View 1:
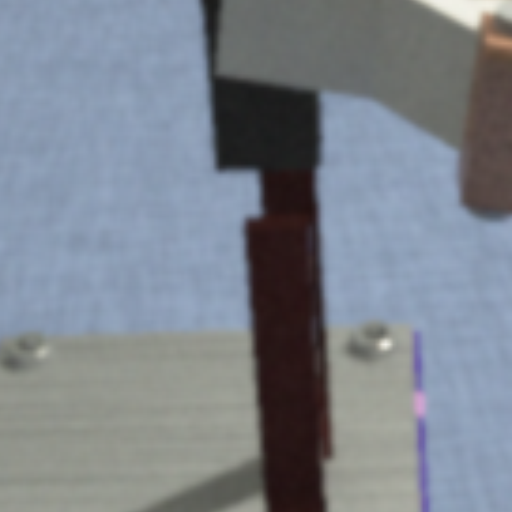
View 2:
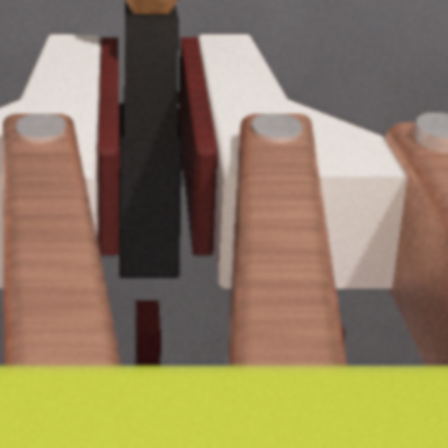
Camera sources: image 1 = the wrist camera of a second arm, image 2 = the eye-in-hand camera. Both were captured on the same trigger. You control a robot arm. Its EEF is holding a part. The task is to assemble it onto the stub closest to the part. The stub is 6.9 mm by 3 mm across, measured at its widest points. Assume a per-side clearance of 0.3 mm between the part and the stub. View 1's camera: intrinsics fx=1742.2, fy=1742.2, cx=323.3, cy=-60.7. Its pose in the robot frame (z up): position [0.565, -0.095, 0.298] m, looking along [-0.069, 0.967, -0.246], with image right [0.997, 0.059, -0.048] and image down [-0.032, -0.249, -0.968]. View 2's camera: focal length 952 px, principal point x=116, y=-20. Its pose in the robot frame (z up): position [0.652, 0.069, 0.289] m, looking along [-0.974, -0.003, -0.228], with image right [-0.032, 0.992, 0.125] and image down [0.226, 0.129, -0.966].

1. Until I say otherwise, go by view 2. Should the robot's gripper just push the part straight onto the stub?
Yes. It's lined up and straight, so push it straight on.
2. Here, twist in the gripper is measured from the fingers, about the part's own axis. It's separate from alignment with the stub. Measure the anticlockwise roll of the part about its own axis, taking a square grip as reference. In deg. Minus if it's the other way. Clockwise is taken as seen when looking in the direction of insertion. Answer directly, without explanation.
0
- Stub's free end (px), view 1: x=276, y=222
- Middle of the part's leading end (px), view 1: x=270, y=155
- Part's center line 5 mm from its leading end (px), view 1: x=267, y=113
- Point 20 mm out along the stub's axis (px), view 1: x=264, y=53
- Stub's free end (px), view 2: x=148, y=315
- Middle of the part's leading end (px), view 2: x=147, y=255
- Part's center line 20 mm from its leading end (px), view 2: x=149, y=101
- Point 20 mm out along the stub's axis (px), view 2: x=149, y=166
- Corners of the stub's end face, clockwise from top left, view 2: x=135, y=300, x=158, y=300, x=161, y=332, x=136, y=332
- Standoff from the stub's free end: 0.81 cm
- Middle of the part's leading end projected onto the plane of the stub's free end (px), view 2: x=147, y=315
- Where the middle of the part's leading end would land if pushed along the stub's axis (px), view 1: x=274, y=222
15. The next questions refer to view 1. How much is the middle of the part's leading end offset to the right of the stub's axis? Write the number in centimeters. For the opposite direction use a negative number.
-0.02
